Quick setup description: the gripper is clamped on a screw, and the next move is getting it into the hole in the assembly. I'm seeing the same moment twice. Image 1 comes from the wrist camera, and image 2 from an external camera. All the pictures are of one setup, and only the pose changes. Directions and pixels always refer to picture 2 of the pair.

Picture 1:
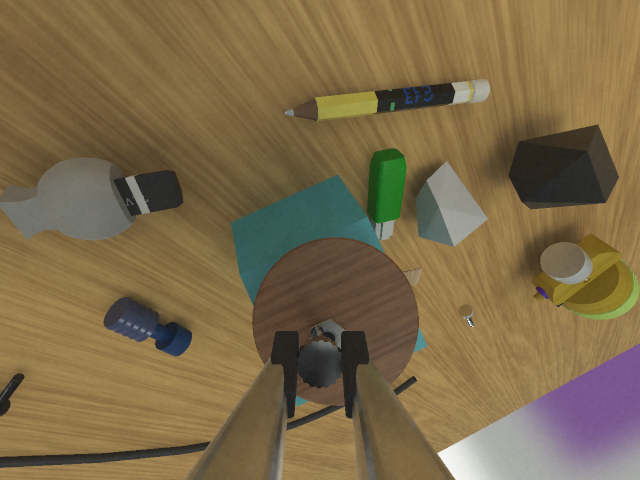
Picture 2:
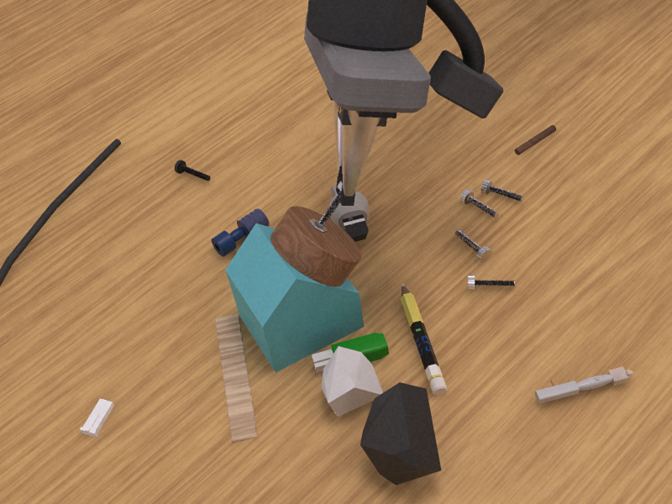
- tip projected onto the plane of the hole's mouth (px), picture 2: (321, 224)
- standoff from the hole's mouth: 0 mm

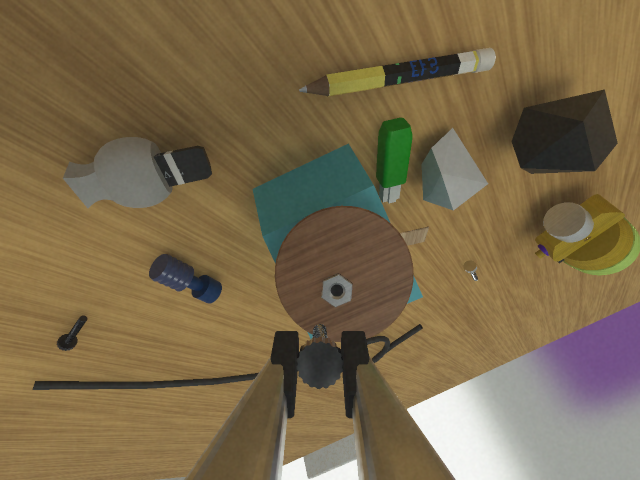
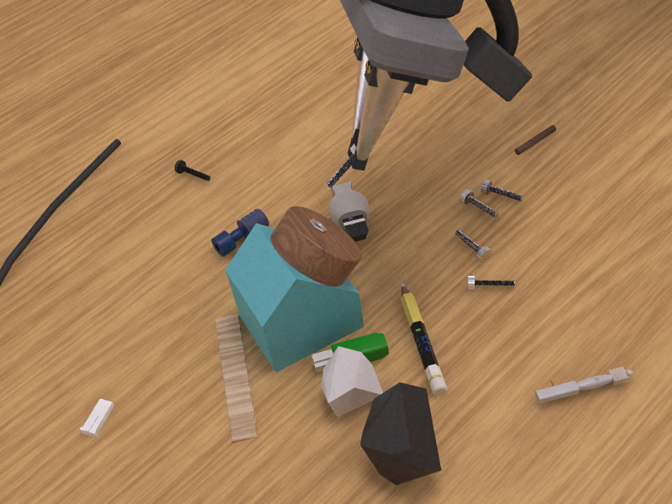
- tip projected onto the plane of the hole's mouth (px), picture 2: (308, 216)
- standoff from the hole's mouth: 26 mm

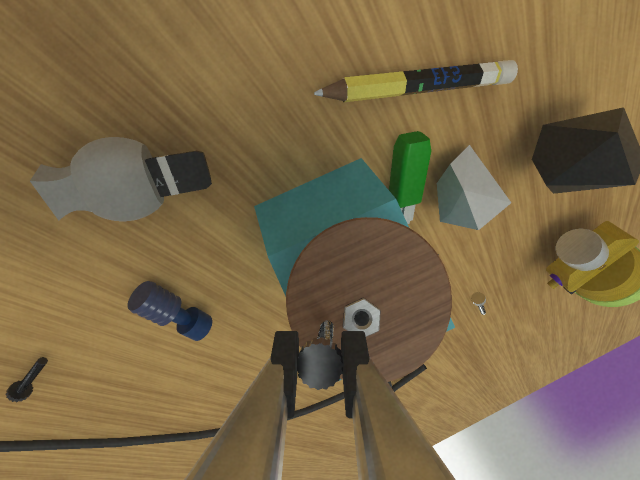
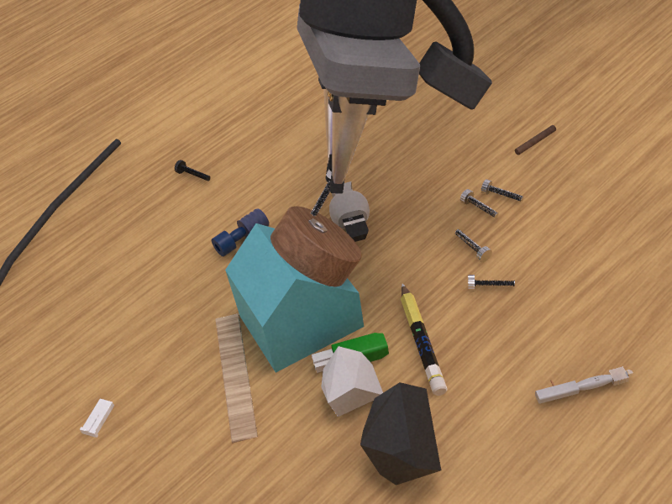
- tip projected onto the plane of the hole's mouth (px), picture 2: (312, 215)
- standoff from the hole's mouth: 0 mm
